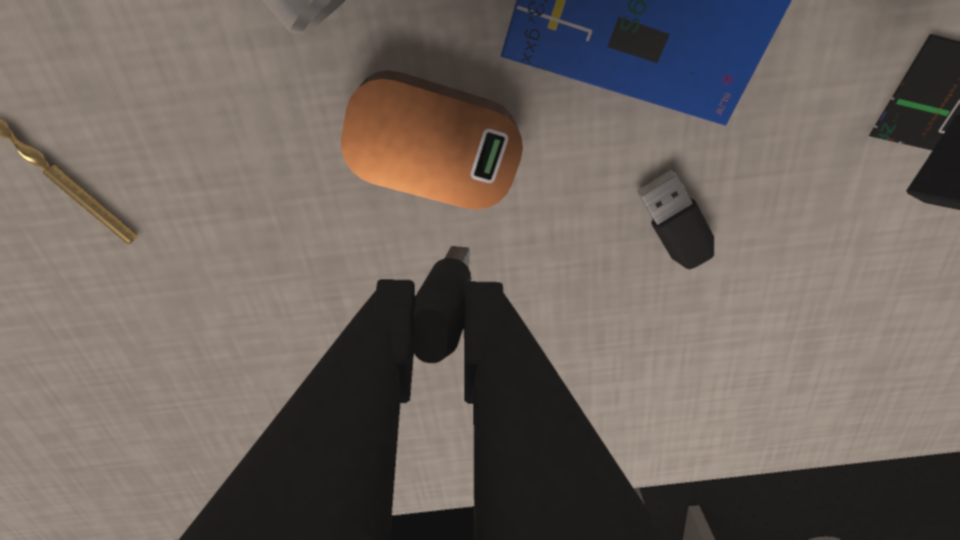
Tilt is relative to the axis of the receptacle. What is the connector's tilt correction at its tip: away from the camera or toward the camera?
The tip needs 12° toward the camera.

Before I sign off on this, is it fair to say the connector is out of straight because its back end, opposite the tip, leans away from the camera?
No

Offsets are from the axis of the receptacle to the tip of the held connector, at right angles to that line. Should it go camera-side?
Yes.

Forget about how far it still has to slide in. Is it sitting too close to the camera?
No

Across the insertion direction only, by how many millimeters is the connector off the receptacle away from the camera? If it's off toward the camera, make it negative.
+16 mm

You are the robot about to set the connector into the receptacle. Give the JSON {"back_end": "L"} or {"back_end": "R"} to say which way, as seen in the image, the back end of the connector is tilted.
{"back_end": "L"}

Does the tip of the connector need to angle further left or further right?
Further left

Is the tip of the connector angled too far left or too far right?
Too far right

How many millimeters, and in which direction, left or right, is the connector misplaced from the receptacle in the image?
10 mm, left

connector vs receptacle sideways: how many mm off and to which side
10 mm, left

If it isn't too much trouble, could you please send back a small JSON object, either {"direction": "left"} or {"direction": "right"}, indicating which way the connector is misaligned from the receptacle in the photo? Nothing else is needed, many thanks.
{"direction": "left"}

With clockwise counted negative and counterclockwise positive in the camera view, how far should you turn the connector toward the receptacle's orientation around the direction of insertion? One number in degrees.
-14°

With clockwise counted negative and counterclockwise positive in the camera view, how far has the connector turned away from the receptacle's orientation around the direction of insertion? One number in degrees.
+14°
